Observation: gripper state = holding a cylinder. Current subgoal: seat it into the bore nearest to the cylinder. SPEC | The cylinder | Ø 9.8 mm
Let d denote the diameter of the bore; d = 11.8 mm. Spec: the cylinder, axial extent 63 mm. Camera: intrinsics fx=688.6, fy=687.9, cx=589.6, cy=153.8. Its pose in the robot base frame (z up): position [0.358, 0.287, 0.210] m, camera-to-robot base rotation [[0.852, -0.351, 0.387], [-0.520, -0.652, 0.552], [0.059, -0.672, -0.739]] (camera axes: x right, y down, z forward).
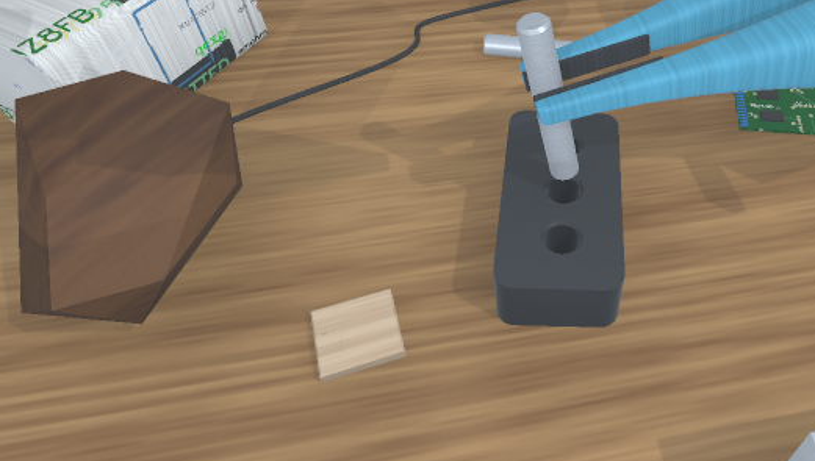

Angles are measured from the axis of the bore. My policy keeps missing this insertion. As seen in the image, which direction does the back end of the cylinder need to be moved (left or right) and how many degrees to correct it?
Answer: Right, 10 degrees
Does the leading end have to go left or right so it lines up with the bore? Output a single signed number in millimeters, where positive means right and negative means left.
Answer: 0
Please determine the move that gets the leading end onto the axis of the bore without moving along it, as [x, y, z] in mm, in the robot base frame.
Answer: [-0.6, -0.5, 0.0]
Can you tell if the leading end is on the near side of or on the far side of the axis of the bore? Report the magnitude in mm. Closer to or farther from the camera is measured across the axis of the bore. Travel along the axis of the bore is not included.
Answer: 1 mm to the far side
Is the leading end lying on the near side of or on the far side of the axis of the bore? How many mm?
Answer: 1 mm to the far side
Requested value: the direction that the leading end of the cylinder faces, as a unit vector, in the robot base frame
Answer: [0.14, -0.10, -0.99]
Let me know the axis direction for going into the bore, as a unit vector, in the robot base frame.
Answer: [0.00, 0.00, -1.00]
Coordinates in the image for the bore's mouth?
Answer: [563, 188]
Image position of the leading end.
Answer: [565, 171]
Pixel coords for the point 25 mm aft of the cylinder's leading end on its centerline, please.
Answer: [553, 118]
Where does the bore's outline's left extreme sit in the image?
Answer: [546, 188]
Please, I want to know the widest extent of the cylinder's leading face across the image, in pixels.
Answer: 23
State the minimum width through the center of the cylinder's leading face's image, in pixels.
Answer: 17
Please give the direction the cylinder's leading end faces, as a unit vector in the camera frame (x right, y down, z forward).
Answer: [0.11, 0.67, 0.73]
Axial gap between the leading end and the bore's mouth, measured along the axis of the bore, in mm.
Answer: 9 mm
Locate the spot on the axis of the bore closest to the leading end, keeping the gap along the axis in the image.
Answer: [564, 172]
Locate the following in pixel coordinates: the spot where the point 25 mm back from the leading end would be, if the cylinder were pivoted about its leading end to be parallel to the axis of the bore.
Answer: [567, 119]
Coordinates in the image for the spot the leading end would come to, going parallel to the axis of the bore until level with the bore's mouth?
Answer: [564, 187]
